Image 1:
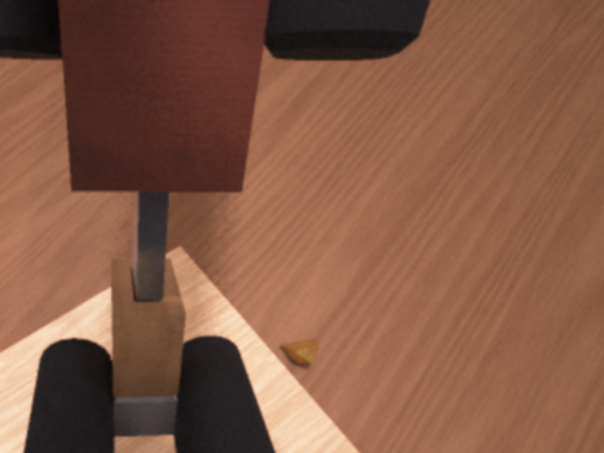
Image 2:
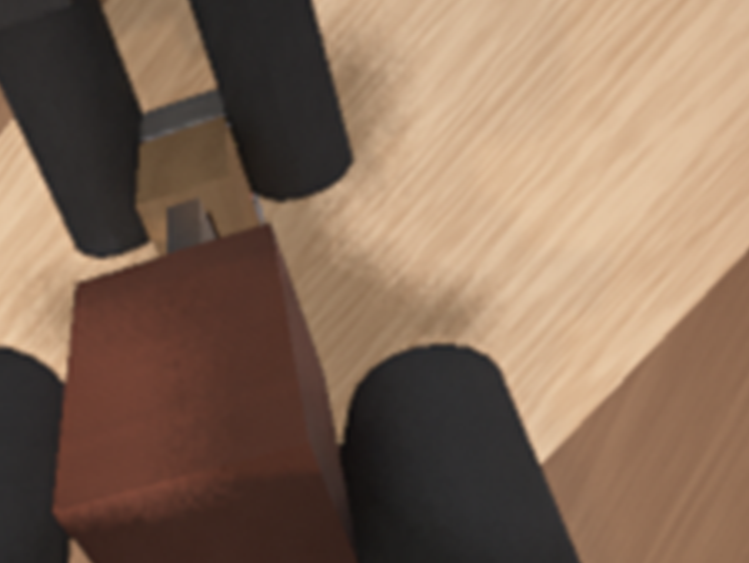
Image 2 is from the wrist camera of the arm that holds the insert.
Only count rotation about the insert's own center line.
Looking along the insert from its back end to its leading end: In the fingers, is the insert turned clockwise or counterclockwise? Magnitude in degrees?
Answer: counterclockwise, 21 deg

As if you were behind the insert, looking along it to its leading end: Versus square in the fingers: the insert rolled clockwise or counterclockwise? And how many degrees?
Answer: counterclockwise, 21 deg

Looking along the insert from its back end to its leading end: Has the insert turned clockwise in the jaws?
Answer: no

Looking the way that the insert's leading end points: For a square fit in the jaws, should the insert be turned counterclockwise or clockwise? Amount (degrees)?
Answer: clockwise, 21 deg

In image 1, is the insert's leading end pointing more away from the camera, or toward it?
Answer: away
